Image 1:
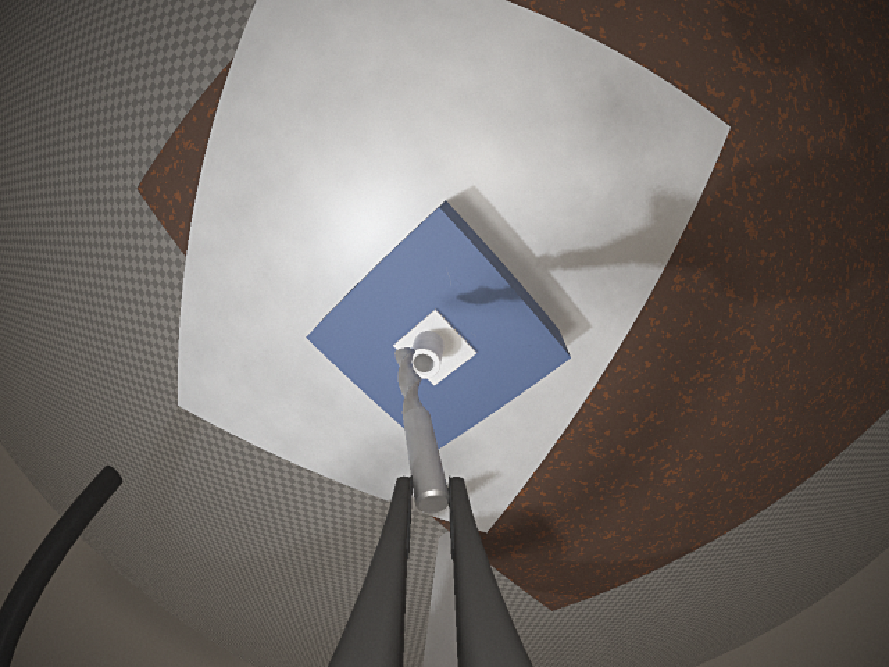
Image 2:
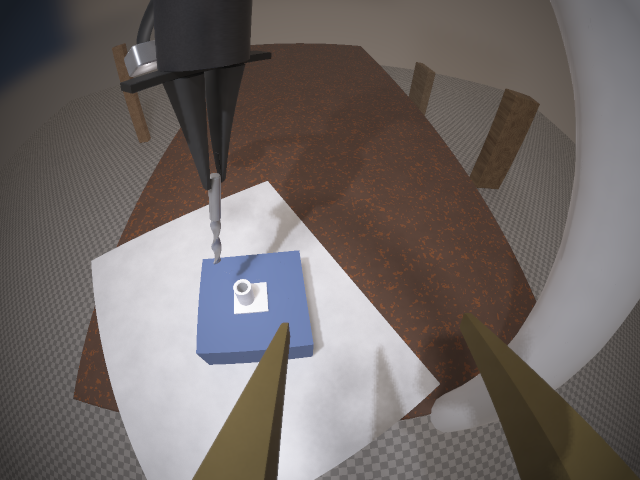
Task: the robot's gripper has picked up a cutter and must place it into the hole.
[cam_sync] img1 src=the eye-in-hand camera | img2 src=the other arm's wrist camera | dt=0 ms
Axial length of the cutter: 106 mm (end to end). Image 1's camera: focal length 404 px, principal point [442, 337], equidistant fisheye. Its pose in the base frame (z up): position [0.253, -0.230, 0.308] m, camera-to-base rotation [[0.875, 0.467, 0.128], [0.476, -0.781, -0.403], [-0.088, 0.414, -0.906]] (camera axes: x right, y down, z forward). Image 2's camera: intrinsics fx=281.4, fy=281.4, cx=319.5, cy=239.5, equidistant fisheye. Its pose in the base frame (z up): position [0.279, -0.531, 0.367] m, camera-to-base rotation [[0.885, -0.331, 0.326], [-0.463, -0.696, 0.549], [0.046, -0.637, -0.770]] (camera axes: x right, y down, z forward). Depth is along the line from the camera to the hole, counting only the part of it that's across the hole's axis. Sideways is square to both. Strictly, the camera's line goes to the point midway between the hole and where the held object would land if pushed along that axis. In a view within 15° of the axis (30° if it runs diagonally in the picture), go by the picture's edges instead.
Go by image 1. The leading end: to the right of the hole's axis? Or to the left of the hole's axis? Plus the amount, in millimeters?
12.5 mm left
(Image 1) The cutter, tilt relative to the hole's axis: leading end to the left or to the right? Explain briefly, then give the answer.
Leading end at [405, 351]
50 mm back along its center line: [414, 405]
If it were straight, that would be at [385, 403]
The difference has a component of 28.4 px to the right
At about 2.34 px/mm, that's 28.4 / 2.34 = 12.1 mm
Its back end leans asin(12.1 / 50) = 14° that way, so its leading end points to the left
Final answer: Left
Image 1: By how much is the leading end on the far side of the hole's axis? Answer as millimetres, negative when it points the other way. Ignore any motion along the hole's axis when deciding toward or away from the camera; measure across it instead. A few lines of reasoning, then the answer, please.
Image 1: leading end at [405, 351], hole at [423, 364]
Image 2: leading end at [217, 261], hole at [242, 286]
Let g be the gap along the axis, d the offset away from image 1's camera, and s the offset to the right in image 1
s ≈ -12.5 mm
In image 1 it looks -3.7 mm out along the axis: 0.49 g + 0.87 d + 0.04 s = -3.7
In image 2 it looks 35.5 mm out along the axis: 0.53 g - 0.83 d + 0.18 s = 35.5
Solving: g = 34.8 mm, d = -23.3 mm
Final answer: -23.3
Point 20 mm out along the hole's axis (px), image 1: [419, 380]
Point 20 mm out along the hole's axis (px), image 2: [238, 277]
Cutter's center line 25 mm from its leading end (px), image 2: [216, 244]
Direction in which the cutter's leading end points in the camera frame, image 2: [-0.20, 0.76, 0.62]
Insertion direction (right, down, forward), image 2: [-0.05, 0.64, 0.77]
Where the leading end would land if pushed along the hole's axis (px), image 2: [224, 278]
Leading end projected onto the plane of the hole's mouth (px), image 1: [414, 326]
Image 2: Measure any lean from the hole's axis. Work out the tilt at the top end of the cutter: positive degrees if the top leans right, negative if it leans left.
+13°
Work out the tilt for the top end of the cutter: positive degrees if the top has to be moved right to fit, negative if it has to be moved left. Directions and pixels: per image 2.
-13°
